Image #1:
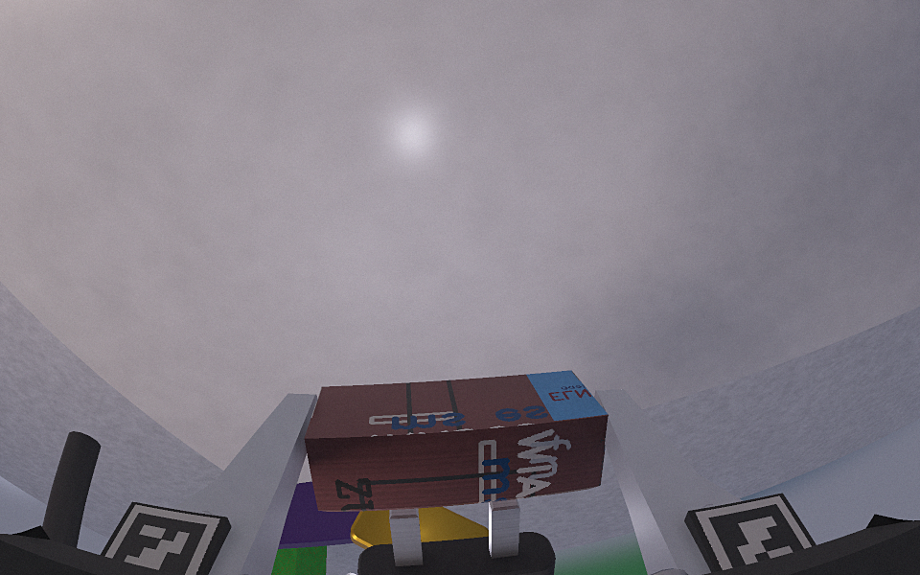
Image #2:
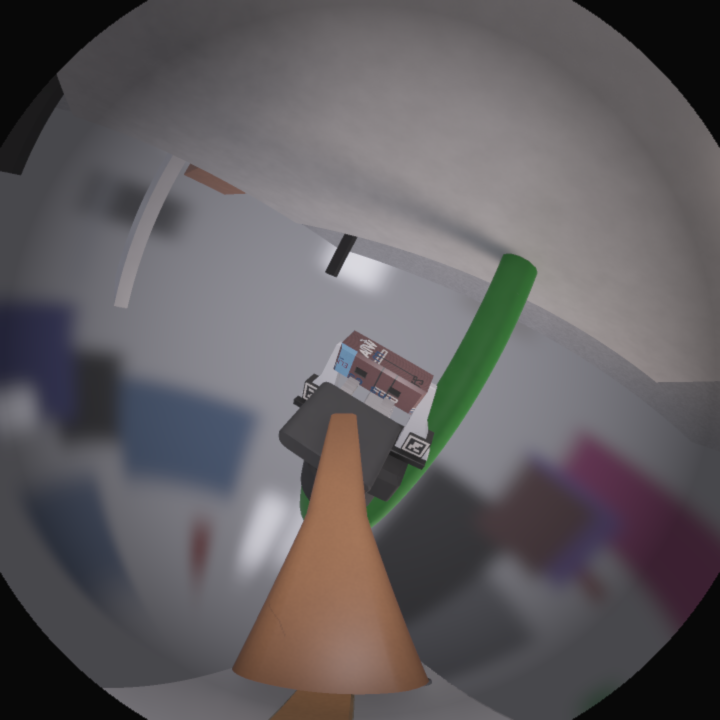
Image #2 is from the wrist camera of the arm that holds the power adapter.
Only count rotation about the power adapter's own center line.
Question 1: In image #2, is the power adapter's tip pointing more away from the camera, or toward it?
away

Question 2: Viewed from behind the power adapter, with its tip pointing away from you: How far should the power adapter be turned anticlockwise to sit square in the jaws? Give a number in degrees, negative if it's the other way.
18

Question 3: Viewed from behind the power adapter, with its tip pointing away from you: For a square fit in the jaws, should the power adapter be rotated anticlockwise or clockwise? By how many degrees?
18° anticlockwise

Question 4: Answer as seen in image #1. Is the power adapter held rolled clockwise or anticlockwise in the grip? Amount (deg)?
18° anticlockwise

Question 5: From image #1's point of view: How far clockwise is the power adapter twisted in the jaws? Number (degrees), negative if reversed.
-18
